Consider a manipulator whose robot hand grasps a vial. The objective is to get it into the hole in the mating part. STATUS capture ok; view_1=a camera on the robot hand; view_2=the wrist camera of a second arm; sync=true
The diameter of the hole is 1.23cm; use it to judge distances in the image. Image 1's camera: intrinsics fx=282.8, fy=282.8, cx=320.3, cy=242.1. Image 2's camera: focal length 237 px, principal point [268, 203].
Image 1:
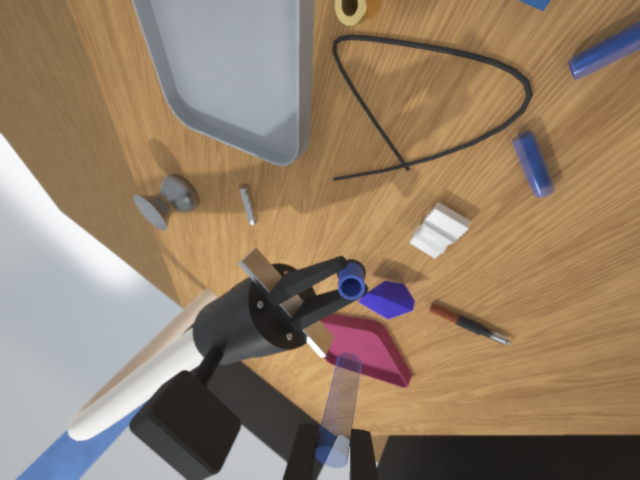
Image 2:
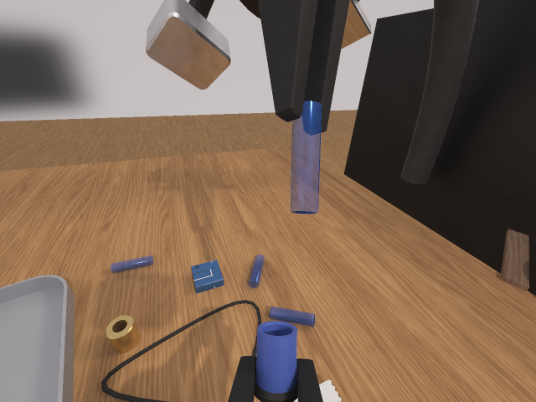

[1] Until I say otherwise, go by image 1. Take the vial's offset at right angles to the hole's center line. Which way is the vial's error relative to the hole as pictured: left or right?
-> Left
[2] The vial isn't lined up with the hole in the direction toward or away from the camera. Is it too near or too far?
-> Too far
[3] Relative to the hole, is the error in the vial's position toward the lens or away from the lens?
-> Away from the lens
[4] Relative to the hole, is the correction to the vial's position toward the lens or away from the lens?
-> Toward the lens
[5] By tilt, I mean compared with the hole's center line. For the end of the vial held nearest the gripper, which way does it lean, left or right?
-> left
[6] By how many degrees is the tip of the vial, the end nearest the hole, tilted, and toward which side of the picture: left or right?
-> 9° to the right
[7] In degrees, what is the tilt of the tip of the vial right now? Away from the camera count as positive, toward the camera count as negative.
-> -6°
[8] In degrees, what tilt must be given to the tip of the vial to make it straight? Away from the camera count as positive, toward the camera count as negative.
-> +6°
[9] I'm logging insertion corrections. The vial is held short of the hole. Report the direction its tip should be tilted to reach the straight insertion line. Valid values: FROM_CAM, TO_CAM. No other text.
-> FROM_CAM
